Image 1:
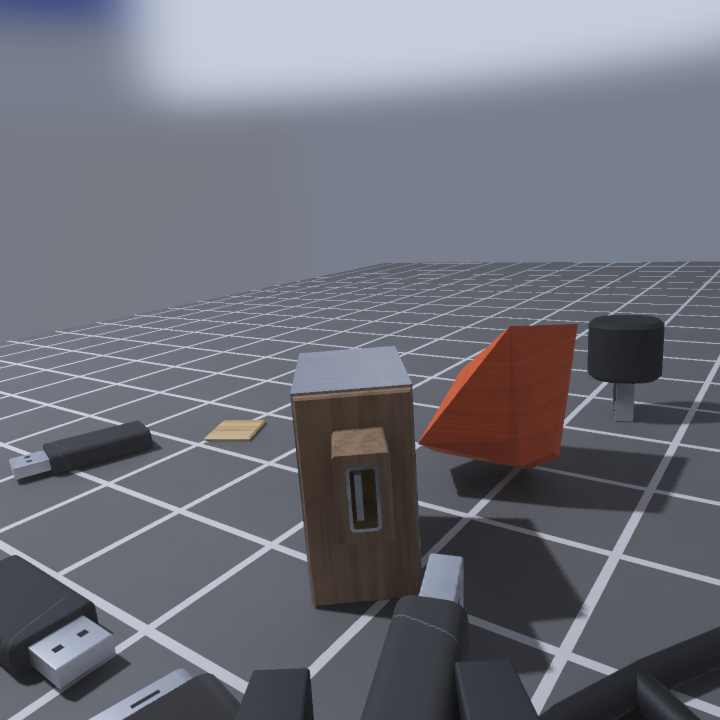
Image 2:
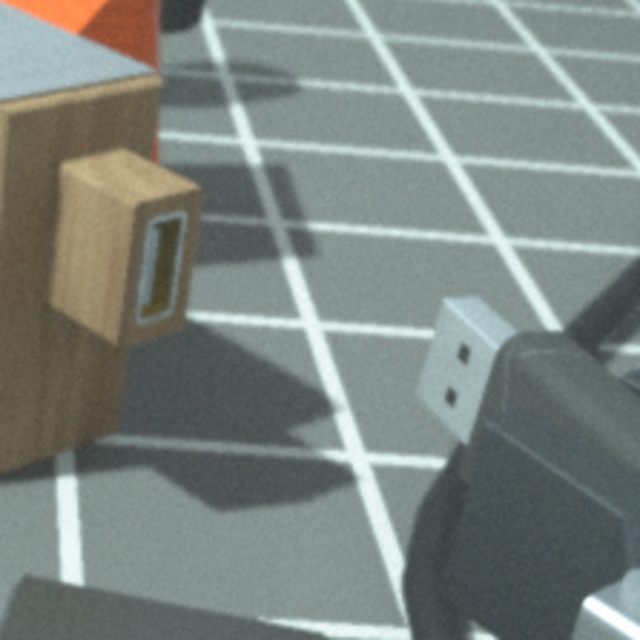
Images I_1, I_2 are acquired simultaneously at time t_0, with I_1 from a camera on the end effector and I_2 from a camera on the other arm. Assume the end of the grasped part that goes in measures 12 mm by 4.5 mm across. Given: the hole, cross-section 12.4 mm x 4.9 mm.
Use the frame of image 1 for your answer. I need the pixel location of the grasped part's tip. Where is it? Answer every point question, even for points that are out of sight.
(447, 591)

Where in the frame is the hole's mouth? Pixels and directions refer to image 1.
(364, 499)

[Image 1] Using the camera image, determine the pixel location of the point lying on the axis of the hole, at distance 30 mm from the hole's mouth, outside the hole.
(374, 597)

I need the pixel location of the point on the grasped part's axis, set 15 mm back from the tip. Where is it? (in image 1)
(429, 678)

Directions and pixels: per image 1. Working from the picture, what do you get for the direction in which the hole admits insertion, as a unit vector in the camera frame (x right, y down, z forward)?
[-0.04, -0.24, 0.97]

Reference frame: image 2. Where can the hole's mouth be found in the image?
(160, 268)

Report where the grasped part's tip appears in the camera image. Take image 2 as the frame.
(446, 346)

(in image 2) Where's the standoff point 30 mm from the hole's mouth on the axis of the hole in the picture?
(354, 375)

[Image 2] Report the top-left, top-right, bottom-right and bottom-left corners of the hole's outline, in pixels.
(151, 223), (182, 215), (169, 311), (139, 320)

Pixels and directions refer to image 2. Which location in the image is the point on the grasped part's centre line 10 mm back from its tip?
(498, 396)

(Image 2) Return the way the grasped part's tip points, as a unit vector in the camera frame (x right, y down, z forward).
[-0.35, -0.49, 0.80]

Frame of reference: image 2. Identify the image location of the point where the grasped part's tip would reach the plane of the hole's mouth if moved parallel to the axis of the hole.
(223, 231)

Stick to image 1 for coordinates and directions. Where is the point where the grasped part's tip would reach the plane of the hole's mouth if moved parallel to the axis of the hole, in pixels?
(414, 482)

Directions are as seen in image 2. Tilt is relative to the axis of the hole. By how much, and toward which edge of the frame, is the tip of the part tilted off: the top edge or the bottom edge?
12° toward the top edge

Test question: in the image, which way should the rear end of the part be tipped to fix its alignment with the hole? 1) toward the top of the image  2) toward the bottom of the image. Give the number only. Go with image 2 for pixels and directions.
1

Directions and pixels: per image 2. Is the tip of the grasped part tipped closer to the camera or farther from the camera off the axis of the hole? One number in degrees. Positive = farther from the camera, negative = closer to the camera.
14

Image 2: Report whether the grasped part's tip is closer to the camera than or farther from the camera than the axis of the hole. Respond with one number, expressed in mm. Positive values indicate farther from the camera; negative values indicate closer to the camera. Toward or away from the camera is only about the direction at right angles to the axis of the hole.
7.2

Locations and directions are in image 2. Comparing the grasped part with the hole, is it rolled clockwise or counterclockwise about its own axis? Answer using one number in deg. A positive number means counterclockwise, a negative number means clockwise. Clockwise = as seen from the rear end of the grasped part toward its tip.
-1

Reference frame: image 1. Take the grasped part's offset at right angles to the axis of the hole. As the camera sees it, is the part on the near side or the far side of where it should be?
the near side

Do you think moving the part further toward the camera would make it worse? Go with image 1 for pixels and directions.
Yes
